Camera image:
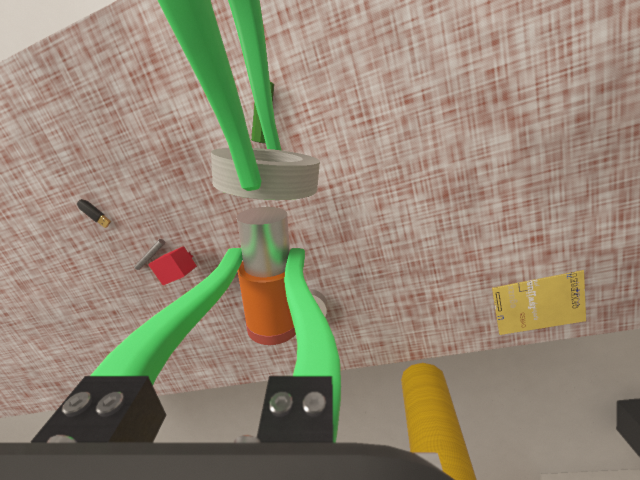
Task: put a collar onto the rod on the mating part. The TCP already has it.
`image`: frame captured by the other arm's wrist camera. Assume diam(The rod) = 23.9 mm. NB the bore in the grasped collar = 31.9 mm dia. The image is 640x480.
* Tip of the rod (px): (262, 214)
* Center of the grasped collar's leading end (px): (266, 185)
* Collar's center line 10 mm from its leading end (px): (267, 164)
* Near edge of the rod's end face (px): (263, 224)
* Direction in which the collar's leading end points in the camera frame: [-0.11, 0.91, 0.40]
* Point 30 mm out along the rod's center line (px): (255, 150)
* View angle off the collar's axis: 76 deg
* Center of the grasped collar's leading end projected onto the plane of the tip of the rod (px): (269, 211)
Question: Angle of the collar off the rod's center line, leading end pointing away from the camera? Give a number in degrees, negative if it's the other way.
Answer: -1
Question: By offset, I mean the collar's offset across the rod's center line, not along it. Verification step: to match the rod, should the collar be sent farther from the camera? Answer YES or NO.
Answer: NO
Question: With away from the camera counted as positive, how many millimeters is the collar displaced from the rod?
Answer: 3.7 mm
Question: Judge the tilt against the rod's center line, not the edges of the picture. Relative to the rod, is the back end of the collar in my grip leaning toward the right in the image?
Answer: Yes
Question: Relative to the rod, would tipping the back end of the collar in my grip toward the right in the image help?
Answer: No
